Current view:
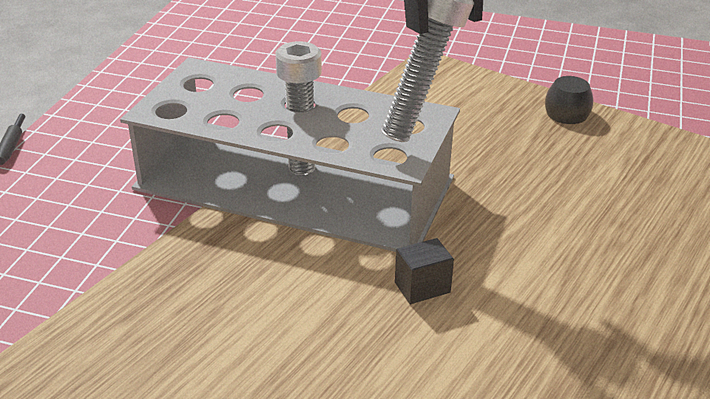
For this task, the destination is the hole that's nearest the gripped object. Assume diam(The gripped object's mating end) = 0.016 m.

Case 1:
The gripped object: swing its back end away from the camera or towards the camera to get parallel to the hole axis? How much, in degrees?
12.4° towards
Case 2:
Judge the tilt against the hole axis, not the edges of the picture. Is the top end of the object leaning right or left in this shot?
Right.
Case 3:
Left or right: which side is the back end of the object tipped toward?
Right
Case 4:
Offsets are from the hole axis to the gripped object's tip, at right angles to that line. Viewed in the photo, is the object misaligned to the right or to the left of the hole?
Right
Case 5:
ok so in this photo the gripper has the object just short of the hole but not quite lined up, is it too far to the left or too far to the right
too far to the right
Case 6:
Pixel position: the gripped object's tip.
[394, 135]
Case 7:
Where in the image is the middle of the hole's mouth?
[390, 154]
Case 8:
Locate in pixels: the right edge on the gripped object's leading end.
[408, 140]
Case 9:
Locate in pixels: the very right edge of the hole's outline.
[407, 155]
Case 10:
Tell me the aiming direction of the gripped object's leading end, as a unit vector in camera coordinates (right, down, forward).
[-0.32, 0.86, 0.40]
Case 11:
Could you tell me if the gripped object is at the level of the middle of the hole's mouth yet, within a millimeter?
no
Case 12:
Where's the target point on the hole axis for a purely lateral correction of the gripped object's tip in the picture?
[391, 136]
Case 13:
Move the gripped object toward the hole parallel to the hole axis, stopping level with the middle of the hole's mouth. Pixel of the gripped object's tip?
[394, 153]
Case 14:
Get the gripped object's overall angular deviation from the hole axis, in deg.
21.5
